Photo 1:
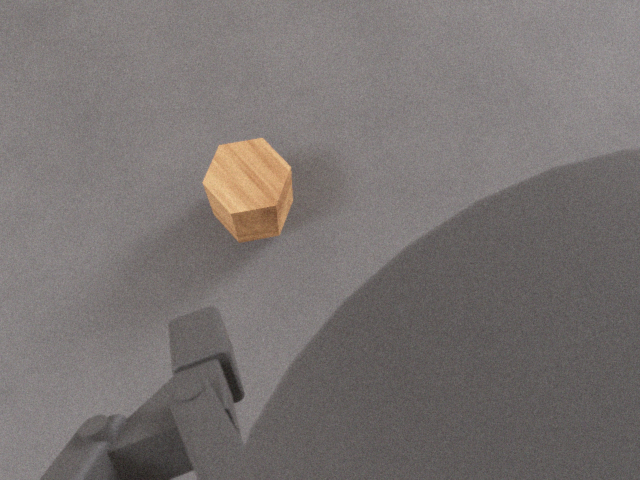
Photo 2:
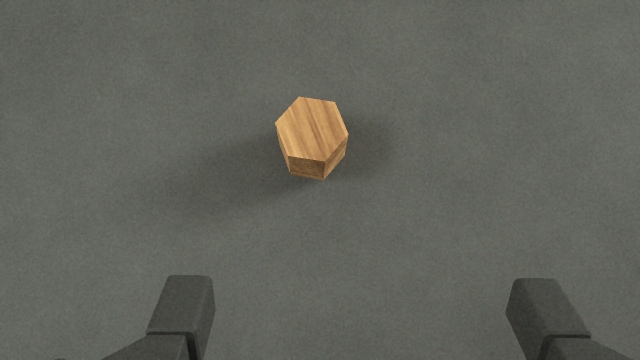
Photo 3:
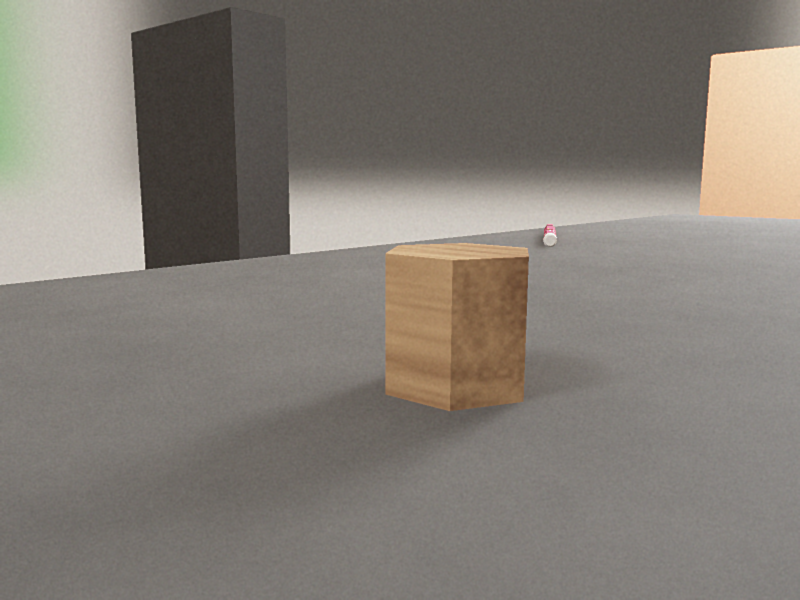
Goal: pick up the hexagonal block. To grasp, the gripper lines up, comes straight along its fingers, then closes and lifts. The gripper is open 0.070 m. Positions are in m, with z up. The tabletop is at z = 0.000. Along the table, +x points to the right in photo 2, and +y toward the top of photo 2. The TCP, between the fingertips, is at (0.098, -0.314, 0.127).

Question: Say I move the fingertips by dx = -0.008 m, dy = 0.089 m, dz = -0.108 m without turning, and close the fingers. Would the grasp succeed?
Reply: Yes.
